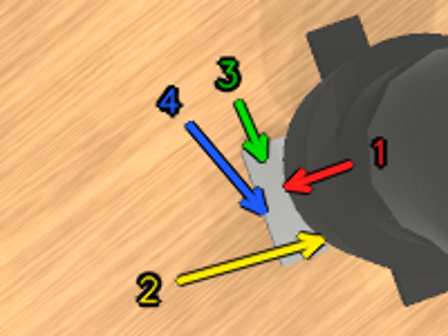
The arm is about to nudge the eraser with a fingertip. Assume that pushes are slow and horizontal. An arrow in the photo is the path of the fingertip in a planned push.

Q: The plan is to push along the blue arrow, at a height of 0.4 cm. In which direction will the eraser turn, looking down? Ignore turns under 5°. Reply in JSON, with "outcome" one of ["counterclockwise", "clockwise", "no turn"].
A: {"outcome": "no turn"}
